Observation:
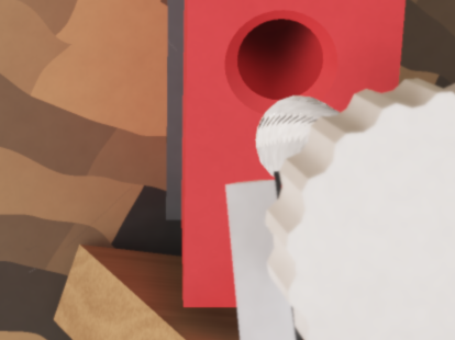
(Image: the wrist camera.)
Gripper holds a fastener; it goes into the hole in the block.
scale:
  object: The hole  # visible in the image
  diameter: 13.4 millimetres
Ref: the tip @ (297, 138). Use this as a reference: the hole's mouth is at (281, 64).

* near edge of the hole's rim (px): (272, 23)
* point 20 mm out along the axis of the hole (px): (292, 113)
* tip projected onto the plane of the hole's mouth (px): (280, 64)

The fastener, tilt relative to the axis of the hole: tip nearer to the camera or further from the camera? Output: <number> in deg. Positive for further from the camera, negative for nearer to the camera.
11

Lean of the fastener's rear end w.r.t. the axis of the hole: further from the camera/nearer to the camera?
nearer
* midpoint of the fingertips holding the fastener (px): (403, 192)
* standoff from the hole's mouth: 28.9 mm

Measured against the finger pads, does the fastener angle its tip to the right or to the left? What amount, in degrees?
left, 8°
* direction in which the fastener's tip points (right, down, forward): [-0.22, -0.15, 0.96]
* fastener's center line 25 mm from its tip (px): (345, 175)
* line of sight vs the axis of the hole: 20°

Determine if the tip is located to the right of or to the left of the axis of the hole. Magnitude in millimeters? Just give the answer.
left, 0.1 mm
